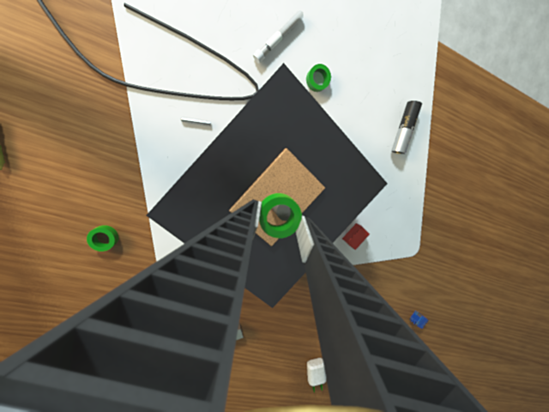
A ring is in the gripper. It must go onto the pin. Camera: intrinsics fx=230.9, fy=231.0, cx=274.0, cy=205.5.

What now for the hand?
Tilt the ring's back end 4° toward the top of the picture, pivoting on its leading end. Move the ring 0.0079 m right. Then slide it straight on.
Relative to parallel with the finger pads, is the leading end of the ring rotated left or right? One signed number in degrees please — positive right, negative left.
-8
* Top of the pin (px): [286, 211]
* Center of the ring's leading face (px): [277, 212]
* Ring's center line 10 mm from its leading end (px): [280, 217]
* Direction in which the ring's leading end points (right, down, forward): [-0.17, -0.27, 0.95]
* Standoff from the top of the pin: 0.0079 m
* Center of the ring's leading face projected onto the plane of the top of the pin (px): [275, 210]
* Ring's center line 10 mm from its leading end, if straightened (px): [280, 216]
